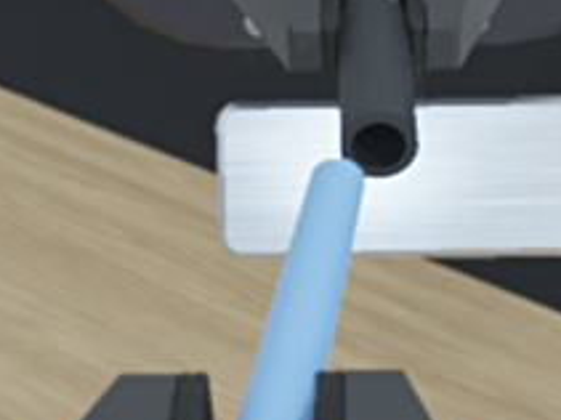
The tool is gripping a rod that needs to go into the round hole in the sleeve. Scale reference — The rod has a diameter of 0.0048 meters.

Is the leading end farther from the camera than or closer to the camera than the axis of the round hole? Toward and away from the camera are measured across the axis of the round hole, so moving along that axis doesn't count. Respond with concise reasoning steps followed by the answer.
Leading end at [338, 177], round hole at [379, 146]
Gap along the axis ≈ 11.4 mm
Pushed straight in, it lands at [338, 107]
Its miss has a component of 39.9 px closer to the camera
Scale that way ≈ 8.95 px/mm
Offset = 39.9 / 8.95 = 4.5 mm
Answer: closer
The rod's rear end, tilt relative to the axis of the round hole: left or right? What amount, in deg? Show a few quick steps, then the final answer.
Leading end at [338, 177]
20 mm back along its center line: [296, 343]
If it were straight, that would be at [337, 345]
The difference has a component of 41.3 px left
At about 14.5 px/mm, that's 41.3 / 14.5 = 2.8 mm
Its rear end leans asin(2.8 / 20) = 8° that way, so its leading end points right
Answer: 8° left
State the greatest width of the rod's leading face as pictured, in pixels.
45
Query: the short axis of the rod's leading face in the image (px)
36
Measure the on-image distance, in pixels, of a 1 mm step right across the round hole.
10.5
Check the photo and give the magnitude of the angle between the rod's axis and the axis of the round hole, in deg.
8
